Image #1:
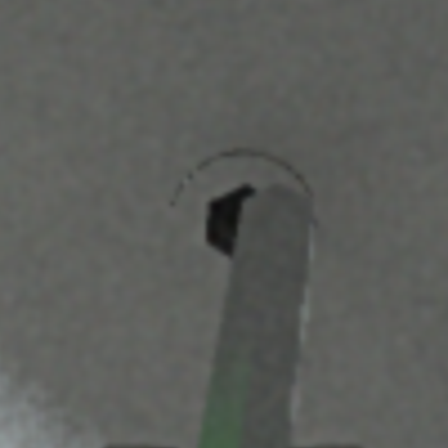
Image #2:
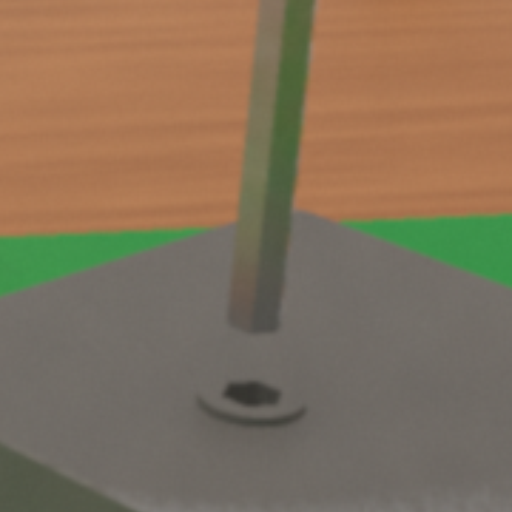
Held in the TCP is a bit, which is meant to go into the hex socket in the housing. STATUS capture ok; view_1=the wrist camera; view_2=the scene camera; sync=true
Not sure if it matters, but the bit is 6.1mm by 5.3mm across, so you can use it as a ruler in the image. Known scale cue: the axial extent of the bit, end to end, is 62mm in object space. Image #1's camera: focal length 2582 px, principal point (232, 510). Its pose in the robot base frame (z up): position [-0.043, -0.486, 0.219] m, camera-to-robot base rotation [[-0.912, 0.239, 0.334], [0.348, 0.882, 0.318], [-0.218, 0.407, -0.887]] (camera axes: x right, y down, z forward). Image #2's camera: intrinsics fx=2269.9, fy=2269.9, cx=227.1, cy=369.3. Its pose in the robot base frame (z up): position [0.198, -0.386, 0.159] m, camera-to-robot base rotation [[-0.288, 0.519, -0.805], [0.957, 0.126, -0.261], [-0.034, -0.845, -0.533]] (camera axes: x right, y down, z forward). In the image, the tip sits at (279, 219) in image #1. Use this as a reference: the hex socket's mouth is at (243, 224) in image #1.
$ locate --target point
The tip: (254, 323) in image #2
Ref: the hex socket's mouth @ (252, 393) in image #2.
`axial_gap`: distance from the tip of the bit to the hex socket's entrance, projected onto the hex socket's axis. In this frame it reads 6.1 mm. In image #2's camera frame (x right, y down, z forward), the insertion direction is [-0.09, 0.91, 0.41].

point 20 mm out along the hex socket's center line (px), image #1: (235, 319)
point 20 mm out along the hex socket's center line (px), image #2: (271, 206)
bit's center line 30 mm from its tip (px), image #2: (284, 38)
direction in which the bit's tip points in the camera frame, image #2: [-0.09, 0.89, 0.45]
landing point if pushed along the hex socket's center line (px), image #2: (248, 378)
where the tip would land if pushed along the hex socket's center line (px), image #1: (280, 193)
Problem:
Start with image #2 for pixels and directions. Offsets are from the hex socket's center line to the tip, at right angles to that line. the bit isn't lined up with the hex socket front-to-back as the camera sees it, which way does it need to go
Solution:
forward, toward the camera
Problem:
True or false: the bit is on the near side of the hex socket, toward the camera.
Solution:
False
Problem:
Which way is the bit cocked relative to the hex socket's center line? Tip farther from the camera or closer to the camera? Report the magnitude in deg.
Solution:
farther, 2.5°
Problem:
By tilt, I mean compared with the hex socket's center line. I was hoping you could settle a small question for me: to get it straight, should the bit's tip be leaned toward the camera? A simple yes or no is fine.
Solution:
Yes
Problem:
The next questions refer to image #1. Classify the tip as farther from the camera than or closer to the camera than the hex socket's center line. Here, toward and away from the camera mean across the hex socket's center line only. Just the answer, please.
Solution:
closer
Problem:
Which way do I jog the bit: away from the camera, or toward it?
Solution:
away
